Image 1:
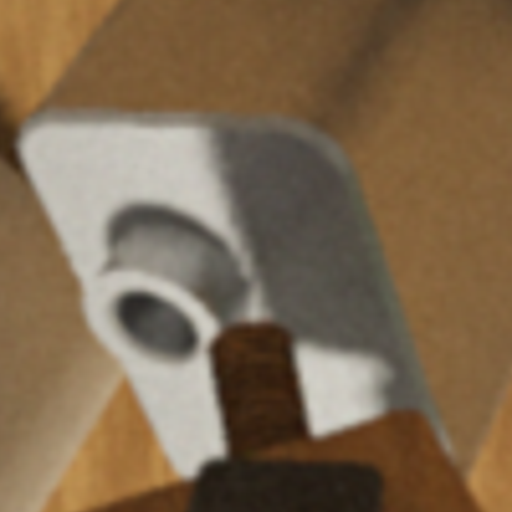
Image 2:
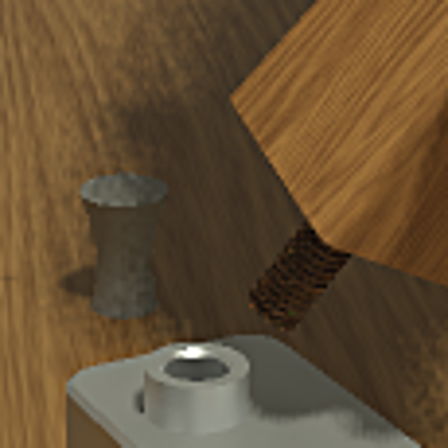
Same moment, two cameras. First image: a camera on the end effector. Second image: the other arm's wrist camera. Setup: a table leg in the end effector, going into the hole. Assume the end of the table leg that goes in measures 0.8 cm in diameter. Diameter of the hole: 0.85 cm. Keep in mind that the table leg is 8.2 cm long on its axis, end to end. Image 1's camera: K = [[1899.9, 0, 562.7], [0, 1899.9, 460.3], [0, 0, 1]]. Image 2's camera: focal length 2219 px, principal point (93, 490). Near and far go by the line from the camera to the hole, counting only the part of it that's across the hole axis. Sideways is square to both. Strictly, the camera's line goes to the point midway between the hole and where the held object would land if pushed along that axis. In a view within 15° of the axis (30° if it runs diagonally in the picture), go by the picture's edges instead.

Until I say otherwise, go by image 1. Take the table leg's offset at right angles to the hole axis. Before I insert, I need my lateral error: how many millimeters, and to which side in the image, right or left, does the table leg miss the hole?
7.9 mm, right

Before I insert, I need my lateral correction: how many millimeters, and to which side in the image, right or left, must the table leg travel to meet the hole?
7.9 mm, left

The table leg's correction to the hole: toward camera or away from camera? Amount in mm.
Away from camera, 10.3 mm.

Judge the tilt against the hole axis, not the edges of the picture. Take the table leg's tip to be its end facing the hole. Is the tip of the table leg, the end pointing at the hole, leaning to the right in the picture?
No

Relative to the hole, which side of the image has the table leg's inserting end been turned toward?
Left

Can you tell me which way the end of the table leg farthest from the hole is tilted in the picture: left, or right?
Right
